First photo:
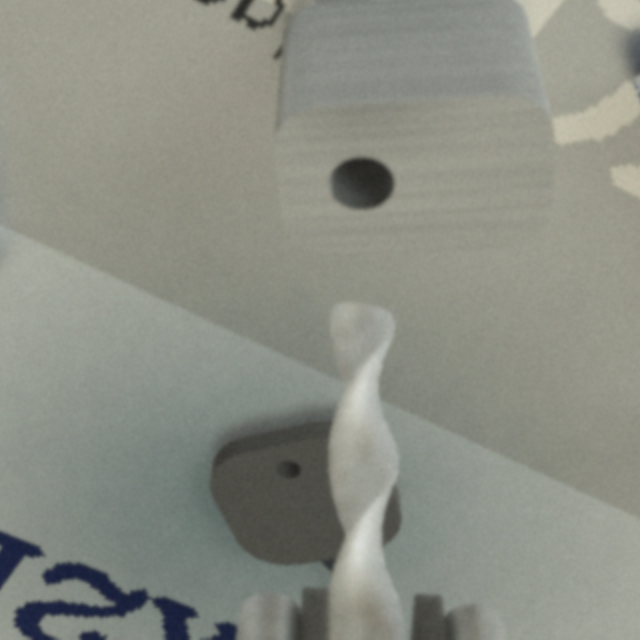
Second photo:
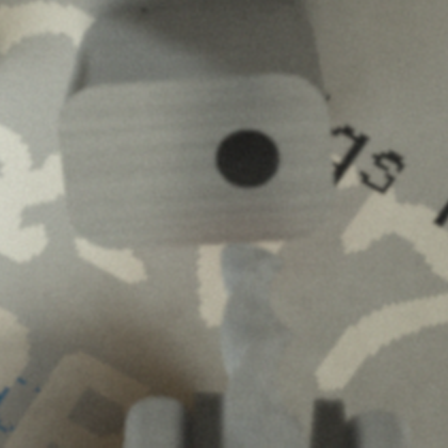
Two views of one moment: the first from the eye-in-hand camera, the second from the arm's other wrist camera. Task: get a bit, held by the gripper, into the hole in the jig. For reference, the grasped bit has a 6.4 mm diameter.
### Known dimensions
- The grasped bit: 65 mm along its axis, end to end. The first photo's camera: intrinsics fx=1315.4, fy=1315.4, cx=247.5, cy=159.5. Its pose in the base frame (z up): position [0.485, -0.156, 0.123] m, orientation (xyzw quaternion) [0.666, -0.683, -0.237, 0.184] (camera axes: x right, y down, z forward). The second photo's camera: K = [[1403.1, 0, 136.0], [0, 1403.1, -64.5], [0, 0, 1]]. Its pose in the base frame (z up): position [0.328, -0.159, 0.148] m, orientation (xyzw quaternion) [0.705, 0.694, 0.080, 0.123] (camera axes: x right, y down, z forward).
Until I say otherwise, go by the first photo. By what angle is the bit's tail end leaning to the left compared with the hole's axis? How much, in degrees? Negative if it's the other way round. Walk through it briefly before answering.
Leading end at (362, 313)
30 mm back along its center line: (364, 586)
If it were straight, that would be at (365, 559)
The difference has a component of 1.7 px to the left
At about 12.28 px/mm, that's 1.7 / 12.28 = 0.1 mm
Its tail end leans asin(0.1 / 30) = 0° that way
Answer: 0
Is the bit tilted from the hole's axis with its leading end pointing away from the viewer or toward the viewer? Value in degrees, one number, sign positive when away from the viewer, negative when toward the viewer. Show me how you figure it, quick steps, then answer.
If it were straight, the bit would be seen about 41° from end-on
It's seen about 48° from end-on
Its tail end leans 48 - 41 = 7° away from the viewer, so its leading end points toward the viewer
Answer: -7
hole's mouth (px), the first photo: (361, 184)
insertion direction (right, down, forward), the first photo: [0.06, -0.57, 0.82]
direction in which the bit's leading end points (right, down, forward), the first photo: [0.06, -0.67, 0.74]
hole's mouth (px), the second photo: (247, 158)
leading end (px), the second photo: (252, 258)
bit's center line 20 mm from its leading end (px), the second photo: (257, 349)
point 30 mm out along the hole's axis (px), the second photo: (253, 298)
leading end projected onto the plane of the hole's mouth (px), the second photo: (248, 160)
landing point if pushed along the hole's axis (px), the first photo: (361, 182)
